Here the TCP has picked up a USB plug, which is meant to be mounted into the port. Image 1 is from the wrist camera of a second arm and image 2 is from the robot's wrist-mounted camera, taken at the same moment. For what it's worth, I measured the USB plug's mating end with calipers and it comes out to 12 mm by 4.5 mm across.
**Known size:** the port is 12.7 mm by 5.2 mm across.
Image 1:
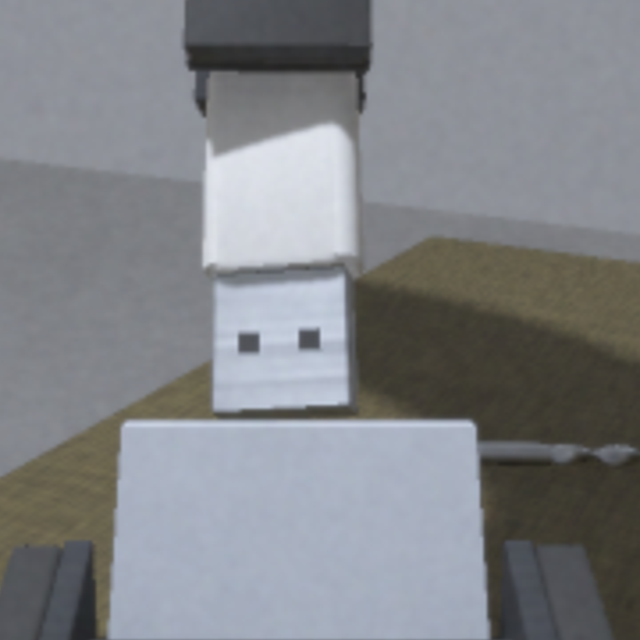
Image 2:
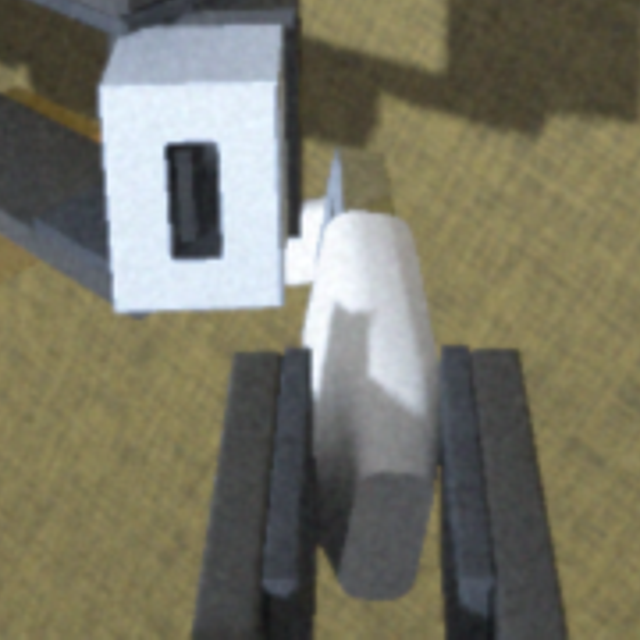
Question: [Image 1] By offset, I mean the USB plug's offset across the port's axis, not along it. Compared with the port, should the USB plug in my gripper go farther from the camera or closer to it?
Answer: It should go closer to the camera.
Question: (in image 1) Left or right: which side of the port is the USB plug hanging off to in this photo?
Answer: left
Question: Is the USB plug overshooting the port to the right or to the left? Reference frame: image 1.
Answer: left
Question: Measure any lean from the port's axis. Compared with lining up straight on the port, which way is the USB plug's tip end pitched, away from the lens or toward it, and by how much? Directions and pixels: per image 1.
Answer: Toward the lens, 2°
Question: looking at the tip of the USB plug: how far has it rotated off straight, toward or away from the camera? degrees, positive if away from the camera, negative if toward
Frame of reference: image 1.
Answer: -2°
